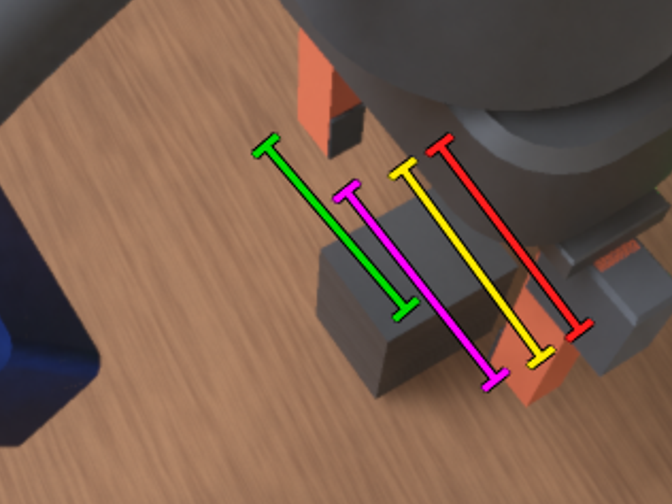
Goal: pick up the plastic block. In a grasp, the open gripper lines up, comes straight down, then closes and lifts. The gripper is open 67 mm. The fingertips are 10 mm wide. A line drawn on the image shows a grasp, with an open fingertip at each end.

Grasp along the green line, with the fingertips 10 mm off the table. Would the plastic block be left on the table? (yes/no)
yes
